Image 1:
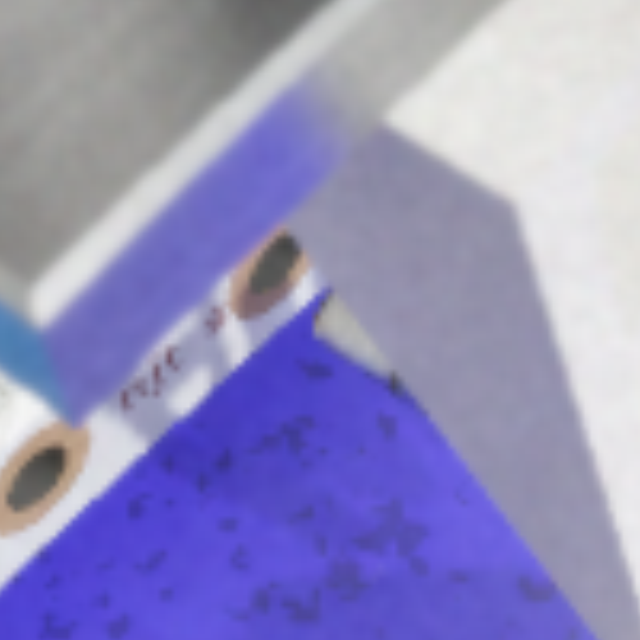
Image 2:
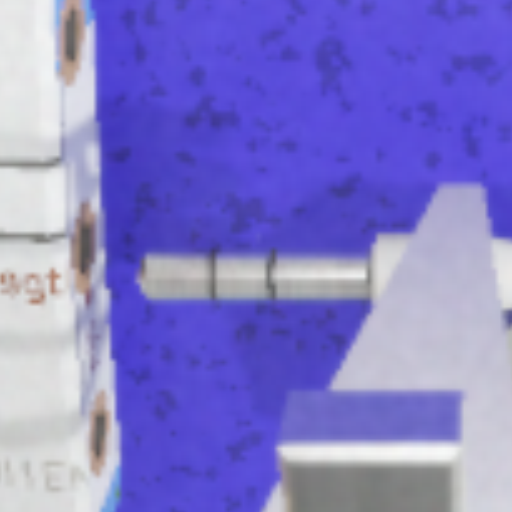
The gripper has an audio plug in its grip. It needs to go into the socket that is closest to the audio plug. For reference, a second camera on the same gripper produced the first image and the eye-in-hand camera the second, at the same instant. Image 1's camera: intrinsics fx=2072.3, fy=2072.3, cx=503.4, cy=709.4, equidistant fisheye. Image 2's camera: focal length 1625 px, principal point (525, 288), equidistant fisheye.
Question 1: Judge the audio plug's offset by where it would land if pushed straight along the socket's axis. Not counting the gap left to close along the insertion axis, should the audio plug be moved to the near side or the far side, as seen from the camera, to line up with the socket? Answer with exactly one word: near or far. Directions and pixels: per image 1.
far
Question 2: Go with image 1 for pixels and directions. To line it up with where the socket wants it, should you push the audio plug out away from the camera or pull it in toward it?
Push out
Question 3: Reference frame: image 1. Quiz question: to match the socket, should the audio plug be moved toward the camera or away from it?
Away from it
